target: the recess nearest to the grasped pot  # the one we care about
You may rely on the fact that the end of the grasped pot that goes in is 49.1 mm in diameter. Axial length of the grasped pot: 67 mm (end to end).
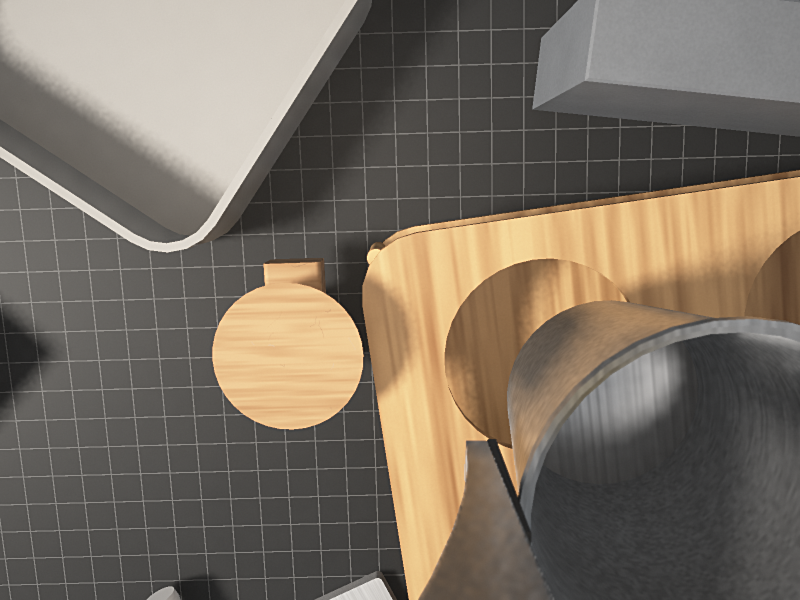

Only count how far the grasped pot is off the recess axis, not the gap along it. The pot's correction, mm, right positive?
-11.2 mm
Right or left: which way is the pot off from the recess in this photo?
It's off to the right.
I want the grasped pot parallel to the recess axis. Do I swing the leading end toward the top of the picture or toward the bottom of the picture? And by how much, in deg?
0 degrees
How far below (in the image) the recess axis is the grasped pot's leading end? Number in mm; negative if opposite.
4.8
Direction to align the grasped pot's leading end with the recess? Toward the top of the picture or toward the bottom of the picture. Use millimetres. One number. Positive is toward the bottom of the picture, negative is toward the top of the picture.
-4.8
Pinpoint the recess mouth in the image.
(544, 358)
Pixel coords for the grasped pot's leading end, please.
(603, 395)
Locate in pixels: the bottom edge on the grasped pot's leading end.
(598, 485)
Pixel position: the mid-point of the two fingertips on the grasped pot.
(664, 458)
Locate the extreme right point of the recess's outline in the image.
(644, 358)
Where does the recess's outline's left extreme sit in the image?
(444, 358)
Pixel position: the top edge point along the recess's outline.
(548, 258)
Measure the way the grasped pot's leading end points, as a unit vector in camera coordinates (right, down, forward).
[0.00, -0.17, 0.99]
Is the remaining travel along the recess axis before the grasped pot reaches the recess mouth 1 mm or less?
No
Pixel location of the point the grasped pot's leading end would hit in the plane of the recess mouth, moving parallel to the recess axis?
(583, 374)
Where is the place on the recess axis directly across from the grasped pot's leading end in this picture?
(560, 377)
